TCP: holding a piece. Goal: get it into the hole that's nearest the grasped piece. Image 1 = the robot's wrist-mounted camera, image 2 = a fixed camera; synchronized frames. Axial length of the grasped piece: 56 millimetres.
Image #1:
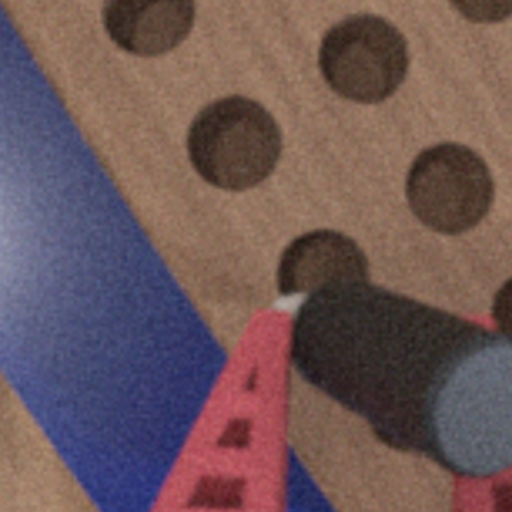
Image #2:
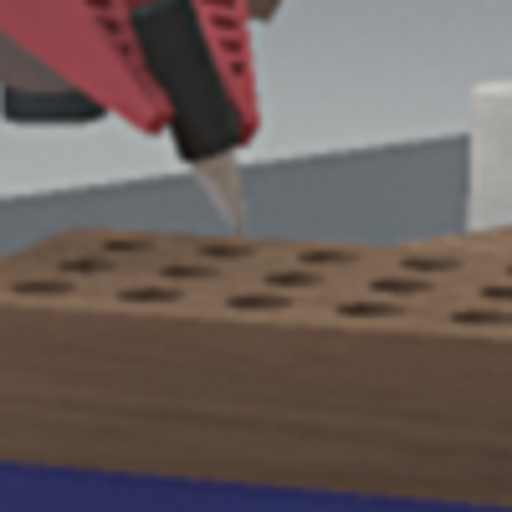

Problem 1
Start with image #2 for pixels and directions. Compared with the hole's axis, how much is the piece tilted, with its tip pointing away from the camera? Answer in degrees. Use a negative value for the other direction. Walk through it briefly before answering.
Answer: If it were straight, the piece would be seen about 79° from end-on
It's seen about 78° from end-on
Its rear end leans 79 - 78 = 1° toward the camera, so its tip points away from the camera
Answer: 1

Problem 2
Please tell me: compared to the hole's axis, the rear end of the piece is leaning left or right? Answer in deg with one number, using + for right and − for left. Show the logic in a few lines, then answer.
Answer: Tip at (240, 233)
50 mm back along its center line: (167, 27)
If it were straight, that would be at (238, 15)
The difference has a component of 70.7 px left
At about 4.44 px/mm, that's 70.7 / 4.44 = 15.9 mm
Its rear end leans asin(15.9 / 50) = 19° that way, so its tip points right
Answer: -19

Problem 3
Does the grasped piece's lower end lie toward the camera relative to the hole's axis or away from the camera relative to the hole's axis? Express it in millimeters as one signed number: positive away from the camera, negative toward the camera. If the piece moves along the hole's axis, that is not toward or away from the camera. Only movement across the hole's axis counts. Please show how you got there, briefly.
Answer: Tip at (240, 233), hole at (227, 251)
Gap along the axis ≈ 2.9 mm
Pushed straight in, it lands at (240, 245)
Its miss has a component of 6.2 px away from the camera
Scale that way ≈ 0.86 px/mm
Offset = 6.2 / 0.86 = 7.2 mm
Answer: 7.2
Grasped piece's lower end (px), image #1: (282, 304)
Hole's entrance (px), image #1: (323, 276)
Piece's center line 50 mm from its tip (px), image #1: (461, 394)
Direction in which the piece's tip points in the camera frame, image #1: [-0.47, -0.10, 0.88]
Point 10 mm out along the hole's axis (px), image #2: (227, 208)
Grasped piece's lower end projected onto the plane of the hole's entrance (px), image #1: (280, 304)

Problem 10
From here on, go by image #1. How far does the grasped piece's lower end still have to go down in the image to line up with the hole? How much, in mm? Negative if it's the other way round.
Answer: -4.1
